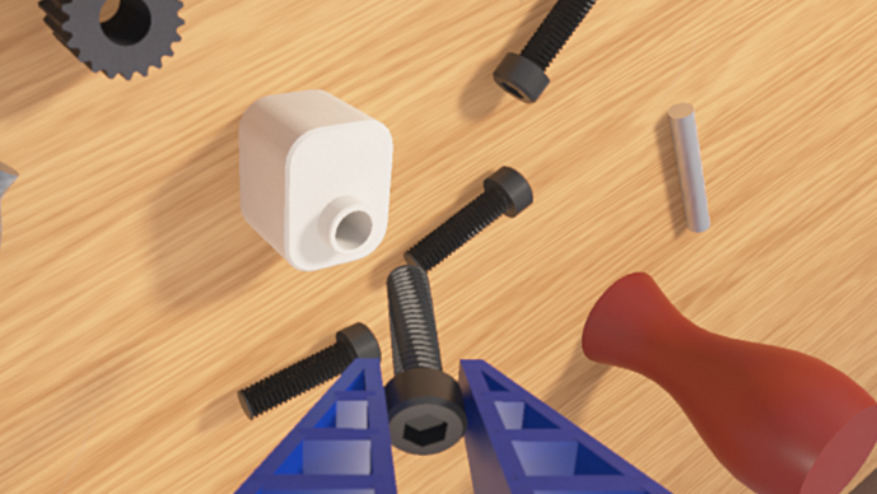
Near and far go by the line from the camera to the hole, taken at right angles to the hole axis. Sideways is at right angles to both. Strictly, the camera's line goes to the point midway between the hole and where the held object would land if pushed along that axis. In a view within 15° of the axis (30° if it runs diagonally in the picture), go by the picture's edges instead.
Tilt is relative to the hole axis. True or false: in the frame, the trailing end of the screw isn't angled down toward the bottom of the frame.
False
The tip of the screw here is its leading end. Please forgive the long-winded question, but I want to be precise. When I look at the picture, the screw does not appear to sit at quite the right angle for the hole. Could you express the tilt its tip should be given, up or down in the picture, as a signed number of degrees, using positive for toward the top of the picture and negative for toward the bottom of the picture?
-25.4°
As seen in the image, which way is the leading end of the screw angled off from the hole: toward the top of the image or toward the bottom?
top
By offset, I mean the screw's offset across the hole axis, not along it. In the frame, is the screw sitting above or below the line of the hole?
Below
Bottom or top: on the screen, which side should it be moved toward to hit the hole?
top
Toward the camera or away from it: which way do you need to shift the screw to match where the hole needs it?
Toward
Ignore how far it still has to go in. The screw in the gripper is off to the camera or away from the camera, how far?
Away from the camera, 5.0 mm.
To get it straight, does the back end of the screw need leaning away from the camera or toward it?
Away from the camera
